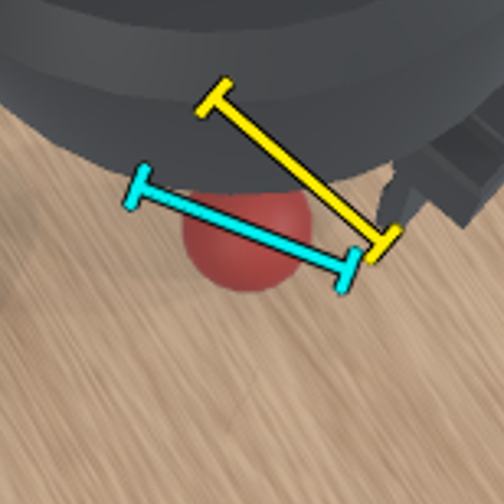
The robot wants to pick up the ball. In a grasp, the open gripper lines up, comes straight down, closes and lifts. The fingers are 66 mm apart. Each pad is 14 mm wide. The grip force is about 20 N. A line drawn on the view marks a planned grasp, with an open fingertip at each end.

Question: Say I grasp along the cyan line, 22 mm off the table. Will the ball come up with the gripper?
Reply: Yes.
